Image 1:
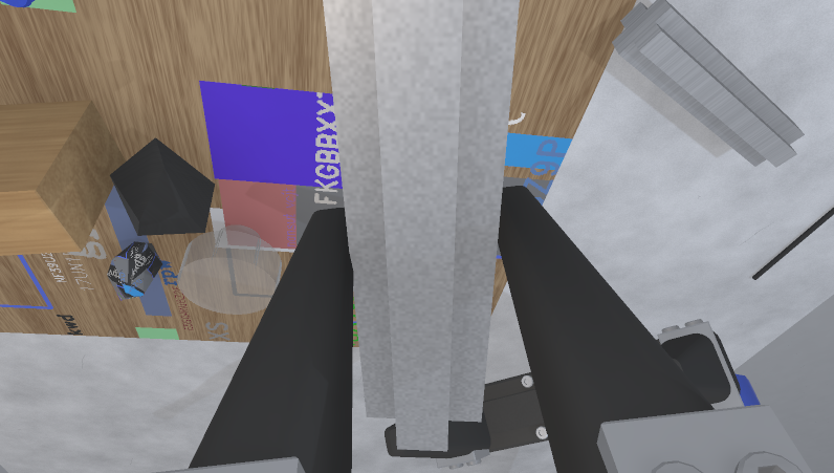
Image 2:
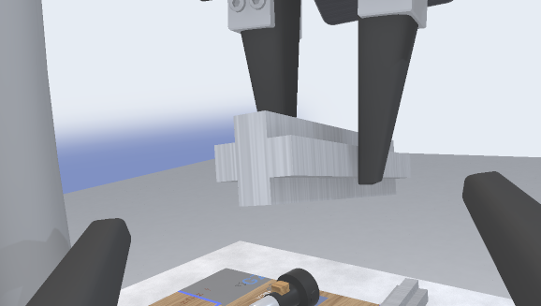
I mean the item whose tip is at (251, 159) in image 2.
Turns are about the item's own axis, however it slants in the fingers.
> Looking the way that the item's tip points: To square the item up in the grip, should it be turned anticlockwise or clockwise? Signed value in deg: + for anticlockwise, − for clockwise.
6
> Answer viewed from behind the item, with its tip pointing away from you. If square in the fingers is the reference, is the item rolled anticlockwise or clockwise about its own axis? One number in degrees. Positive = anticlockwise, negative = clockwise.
-6
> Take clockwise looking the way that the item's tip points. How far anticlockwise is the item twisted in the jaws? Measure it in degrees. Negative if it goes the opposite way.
-6
